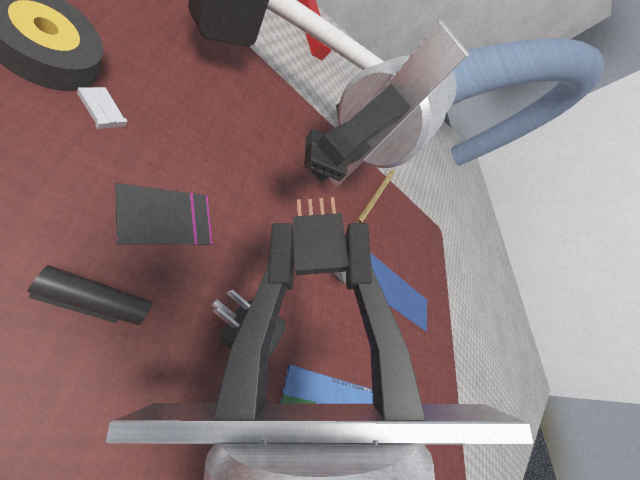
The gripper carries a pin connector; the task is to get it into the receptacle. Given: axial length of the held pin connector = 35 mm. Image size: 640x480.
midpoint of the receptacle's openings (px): (326, 171)
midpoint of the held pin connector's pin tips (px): (315, 199)
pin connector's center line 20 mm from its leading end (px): (319, 238)
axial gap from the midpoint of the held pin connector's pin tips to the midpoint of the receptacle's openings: 29 mm
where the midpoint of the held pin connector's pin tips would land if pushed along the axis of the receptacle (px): (316, 152)
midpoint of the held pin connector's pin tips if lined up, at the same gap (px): (326, 215)
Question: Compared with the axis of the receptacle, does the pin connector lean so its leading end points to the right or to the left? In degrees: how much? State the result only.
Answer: 5° left
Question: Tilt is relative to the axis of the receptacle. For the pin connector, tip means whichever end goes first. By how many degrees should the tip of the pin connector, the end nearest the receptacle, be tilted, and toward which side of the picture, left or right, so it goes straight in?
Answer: 5° to the right
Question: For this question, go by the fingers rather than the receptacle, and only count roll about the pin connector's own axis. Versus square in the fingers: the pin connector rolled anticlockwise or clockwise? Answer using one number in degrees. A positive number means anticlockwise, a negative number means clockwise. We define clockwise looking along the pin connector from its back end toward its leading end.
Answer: 0
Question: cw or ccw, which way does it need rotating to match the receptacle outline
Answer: cw
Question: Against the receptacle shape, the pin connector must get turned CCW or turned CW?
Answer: CW
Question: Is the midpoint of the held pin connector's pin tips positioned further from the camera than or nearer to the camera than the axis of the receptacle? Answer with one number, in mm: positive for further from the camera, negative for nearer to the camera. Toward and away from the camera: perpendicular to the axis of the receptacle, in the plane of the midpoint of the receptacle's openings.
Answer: -14
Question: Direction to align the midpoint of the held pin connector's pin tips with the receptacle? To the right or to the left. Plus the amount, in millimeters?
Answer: 5 mm right
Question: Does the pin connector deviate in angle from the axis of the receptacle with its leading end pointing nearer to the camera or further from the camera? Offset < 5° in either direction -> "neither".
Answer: neither
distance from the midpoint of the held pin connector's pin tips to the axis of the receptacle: 15 mm
